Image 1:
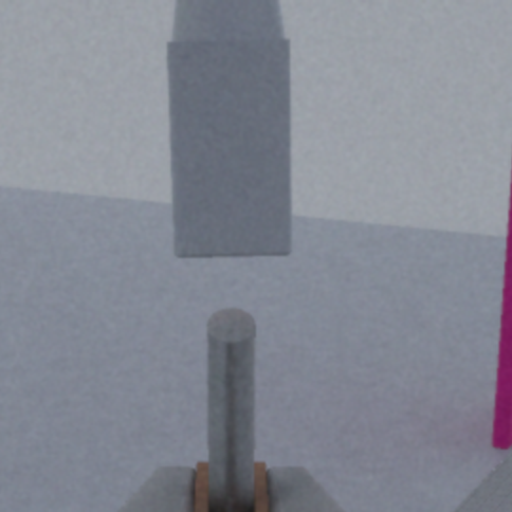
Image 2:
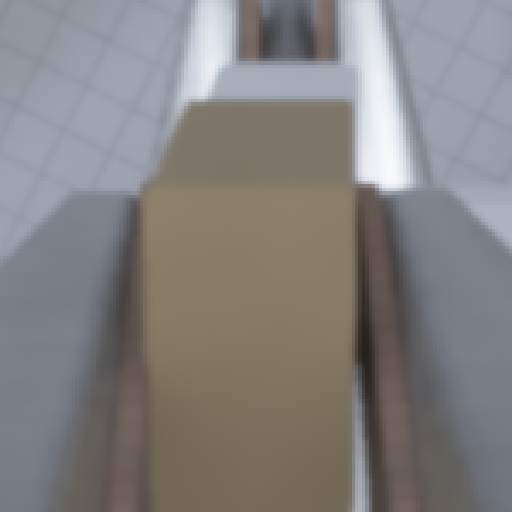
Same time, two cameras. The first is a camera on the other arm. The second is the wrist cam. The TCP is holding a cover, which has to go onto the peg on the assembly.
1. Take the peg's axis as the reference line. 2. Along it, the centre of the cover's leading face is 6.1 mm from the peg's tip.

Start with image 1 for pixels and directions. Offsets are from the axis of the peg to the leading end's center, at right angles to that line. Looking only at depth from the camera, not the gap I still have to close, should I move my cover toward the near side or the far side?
Toward the near side.

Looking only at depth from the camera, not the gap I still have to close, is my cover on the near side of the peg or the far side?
It's on the far side.

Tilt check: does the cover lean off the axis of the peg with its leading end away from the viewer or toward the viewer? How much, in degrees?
Toward, 10.2°
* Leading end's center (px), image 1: (233, 247)
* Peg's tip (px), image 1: (231, 324)
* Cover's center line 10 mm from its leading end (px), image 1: (230, 124)
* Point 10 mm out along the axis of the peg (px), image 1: (231, 208)
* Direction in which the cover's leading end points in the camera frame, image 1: [0.02, 0.95, 0.31]
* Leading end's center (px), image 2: (288, 167)
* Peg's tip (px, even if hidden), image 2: (286, 166)
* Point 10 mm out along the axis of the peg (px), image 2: (285, 219)
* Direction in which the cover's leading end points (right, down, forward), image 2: [0.02, -0.25, 0.97]
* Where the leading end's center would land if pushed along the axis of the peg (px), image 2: (288, 136)
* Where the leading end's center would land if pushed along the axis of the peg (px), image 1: (233, 315)
